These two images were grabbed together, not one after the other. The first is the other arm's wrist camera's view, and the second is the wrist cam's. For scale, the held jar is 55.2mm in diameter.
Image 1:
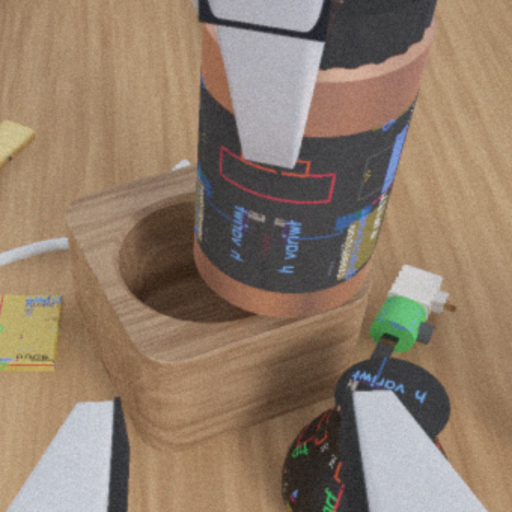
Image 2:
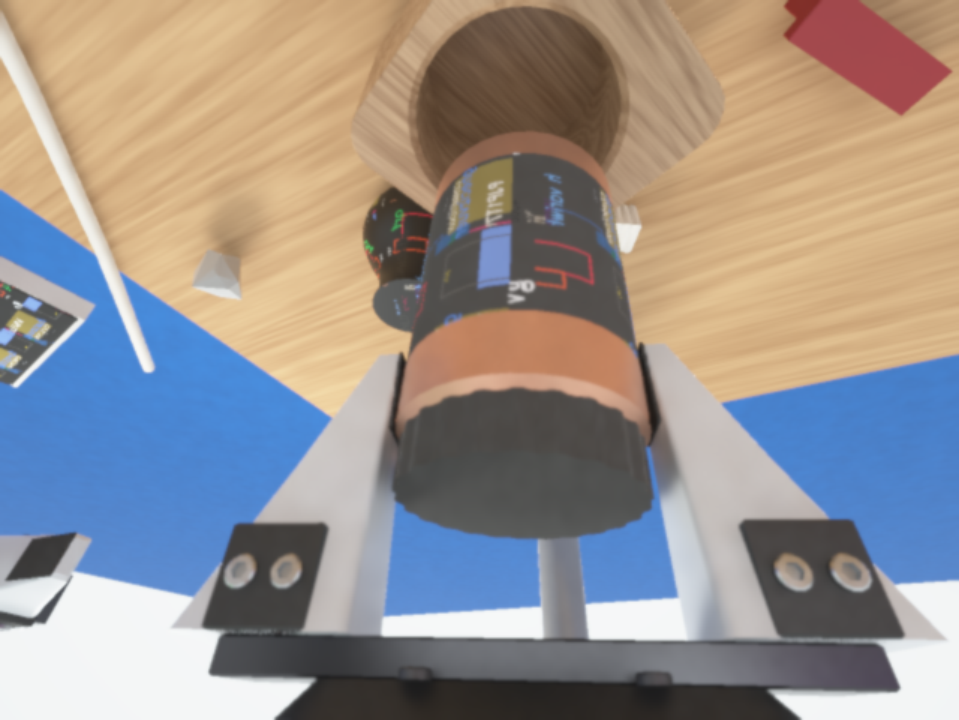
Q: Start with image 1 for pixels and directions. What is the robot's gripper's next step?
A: Swing the held jar's rear end 3° away from the viewer, pivoting on its leading end. Move the held jar 23.4 mm to the left and 4.6 mm away from the viewer. Then guide it straight in.
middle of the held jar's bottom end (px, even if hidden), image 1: (280, 255)
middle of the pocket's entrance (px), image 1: (207, 253)
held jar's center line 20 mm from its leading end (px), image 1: (288, 207)
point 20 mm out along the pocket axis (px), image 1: (209, 204)
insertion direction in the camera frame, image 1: [0.02, 0.61, 0.80]
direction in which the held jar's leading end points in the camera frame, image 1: [0.01, 0.57, 0.82]
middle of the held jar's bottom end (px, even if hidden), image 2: (521, 211)
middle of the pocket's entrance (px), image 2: (517, 130)
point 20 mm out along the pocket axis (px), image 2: (519, 169)
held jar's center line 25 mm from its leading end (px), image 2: (521, 266)
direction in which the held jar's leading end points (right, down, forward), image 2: [0.06, -0.81, 0.58]
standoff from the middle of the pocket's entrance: 5.1 mm
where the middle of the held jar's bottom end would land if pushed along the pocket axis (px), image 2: (521, 201)
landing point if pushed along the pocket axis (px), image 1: (279, 267)
